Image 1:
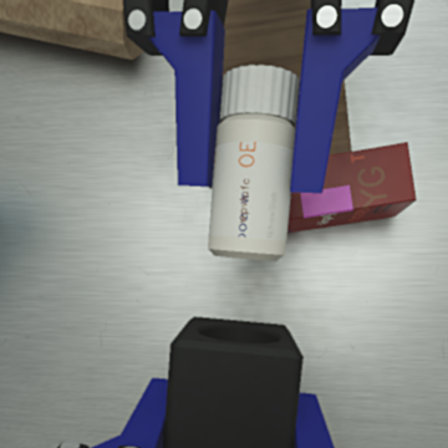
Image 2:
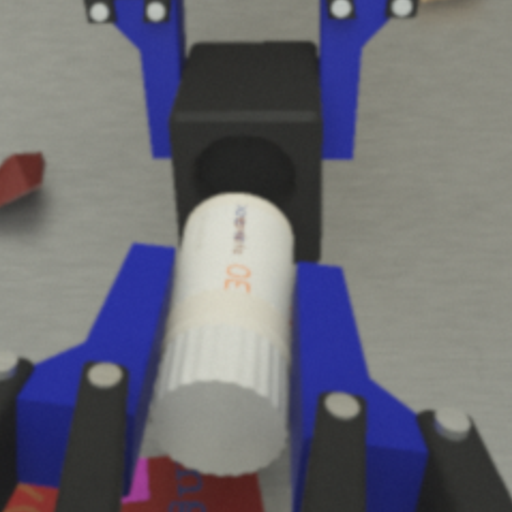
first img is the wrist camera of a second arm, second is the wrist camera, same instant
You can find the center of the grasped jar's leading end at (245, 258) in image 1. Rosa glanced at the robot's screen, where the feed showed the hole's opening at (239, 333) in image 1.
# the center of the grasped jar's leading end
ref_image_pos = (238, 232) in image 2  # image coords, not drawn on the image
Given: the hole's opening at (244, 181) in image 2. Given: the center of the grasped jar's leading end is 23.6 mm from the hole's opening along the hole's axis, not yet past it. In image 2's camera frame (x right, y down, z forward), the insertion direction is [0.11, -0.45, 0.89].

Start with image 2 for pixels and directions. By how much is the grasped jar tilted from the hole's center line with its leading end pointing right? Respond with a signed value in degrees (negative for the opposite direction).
0.0

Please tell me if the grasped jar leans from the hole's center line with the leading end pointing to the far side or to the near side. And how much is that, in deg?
0.0°

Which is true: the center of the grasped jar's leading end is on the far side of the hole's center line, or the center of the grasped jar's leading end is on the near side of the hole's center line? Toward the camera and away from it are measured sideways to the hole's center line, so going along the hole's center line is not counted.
Near side
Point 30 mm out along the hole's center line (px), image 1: (248, 237)
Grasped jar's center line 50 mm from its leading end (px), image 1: (260, 85)
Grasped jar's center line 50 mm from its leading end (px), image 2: (218, 422)
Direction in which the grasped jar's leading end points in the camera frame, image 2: [0.11, -0.45, 0.89]
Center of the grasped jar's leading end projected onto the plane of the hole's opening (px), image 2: (244, 174)
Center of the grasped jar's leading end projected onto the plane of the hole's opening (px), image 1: (238, 334)
